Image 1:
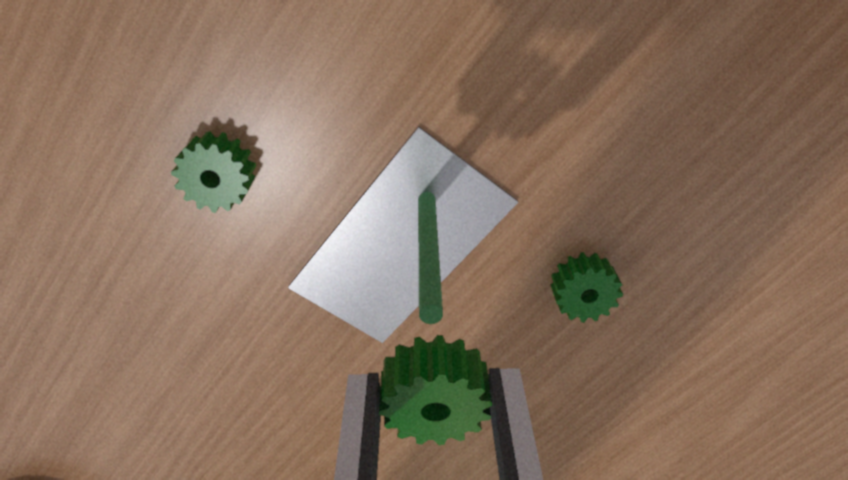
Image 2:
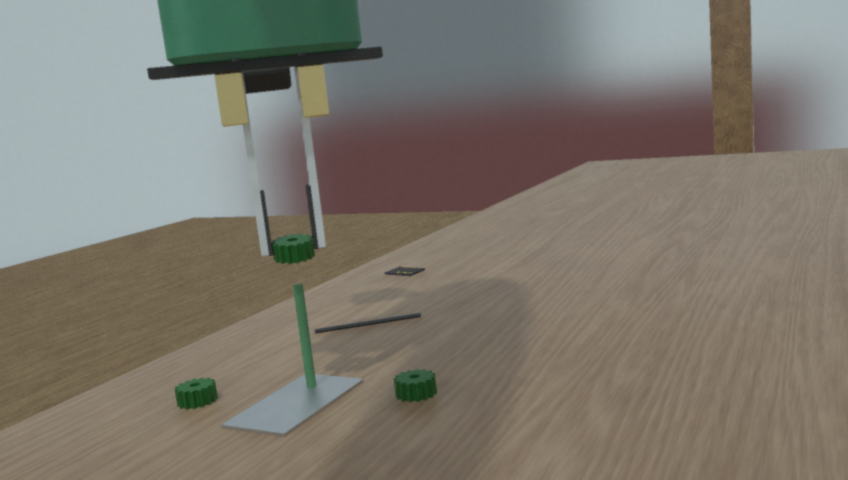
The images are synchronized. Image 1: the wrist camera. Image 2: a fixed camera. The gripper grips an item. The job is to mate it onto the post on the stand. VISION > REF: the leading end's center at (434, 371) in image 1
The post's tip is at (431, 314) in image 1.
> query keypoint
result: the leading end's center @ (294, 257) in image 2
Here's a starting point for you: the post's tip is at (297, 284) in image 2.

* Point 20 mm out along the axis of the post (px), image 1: (433, 370)
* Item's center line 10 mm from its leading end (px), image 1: (435, 408)
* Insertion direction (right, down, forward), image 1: [-0.01, -0.51, 0.86]
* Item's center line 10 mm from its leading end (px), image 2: (292, 241)
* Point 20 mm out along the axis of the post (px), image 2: (293, 251)
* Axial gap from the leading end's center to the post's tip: 17 mm
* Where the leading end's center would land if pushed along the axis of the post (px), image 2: (298, 285)
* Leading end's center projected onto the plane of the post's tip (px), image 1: (432, 324)
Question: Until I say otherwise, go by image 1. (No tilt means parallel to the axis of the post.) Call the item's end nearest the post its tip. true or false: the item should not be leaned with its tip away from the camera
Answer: false
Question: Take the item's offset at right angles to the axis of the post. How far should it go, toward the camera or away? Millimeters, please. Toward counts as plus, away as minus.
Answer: +3 mm
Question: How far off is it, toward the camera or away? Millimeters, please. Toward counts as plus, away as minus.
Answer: -3 mm
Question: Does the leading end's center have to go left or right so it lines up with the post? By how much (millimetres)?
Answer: 0 mm
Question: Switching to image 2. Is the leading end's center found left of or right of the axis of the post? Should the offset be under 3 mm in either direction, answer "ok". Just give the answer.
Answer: ok
